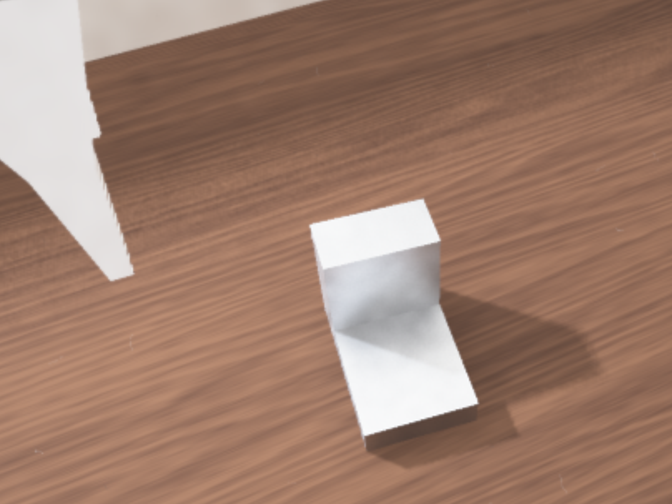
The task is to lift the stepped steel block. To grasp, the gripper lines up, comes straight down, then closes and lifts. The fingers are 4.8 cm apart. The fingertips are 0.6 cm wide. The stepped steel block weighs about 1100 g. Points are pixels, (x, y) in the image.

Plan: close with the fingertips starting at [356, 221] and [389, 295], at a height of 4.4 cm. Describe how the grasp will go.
It's held firmly, and lifts cleanly.
